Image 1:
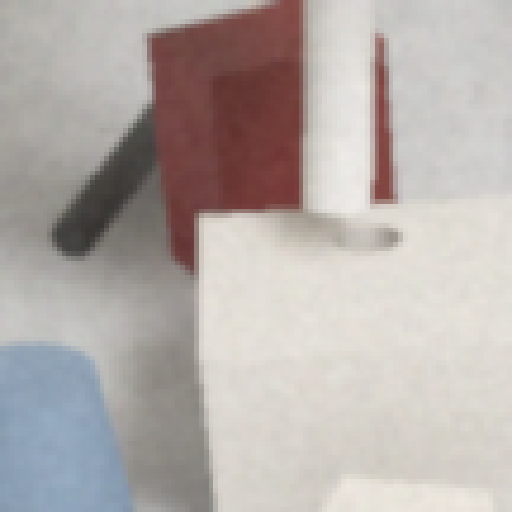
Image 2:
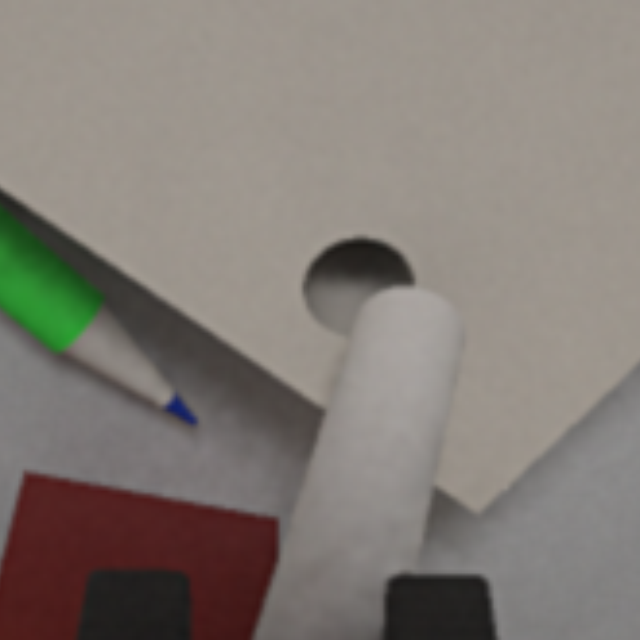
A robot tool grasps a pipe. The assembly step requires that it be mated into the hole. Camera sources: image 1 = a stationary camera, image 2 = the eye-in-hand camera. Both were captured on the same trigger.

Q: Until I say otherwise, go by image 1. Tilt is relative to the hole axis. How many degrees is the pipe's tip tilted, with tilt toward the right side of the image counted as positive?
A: -6°
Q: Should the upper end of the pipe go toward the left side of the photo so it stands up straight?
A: Yes
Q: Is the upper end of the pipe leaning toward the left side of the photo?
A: No
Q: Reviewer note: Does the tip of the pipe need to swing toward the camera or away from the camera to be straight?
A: The tip needs to swing 11° away from the camera.
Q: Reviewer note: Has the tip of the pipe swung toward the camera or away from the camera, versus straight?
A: The tip has swung 11° toward the camera.
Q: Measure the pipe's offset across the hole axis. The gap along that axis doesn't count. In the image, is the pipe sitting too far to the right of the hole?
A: No
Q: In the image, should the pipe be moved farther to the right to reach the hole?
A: Yes
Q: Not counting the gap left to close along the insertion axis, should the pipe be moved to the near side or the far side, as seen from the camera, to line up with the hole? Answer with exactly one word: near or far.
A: far
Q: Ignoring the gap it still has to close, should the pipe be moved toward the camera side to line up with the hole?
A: No
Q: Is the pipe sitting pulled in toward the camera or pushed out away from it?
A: Pulled in toward the camera, 1.7 mm.
